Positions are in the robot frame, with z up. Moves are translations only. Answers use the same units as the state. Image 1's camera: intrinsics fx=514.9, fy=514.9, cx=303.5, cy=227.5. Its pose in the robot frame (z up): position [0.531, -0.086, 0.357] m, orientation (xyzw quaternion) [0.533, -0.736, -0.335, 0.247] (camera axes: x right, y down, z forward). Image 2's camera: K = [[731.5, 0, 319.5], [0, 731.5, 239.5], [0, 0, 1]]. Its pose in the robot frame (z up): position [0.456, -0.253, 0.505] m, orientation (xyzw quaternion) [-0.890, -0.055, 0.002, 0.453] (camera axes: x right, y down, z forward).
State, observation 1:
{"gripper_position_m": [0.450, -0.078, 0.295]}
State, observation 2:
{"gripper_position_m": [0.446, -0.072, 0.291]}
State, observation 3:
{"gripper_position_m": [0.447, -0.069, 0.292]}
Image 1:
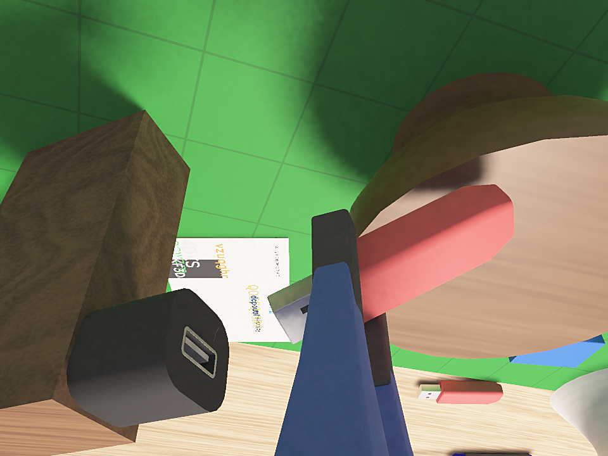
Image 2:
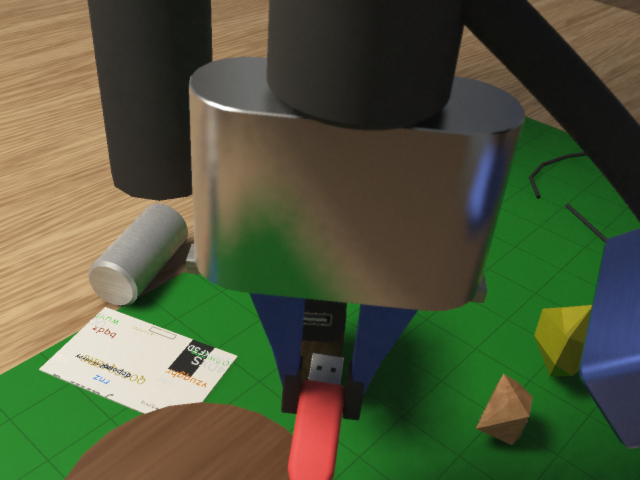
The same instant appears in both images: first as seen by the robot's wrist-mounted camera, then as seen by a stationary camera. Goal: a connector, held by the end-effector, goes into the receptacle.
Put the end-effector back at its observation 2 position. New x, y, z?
[0.446, -0.072, 0.291]

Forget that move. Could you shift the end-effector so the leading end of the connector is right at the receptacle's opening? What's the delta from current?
[-0.007, 0.021, 0.000]

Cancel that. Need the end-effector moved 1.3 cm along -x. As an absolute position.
[0.434, -0.069, 0.292]
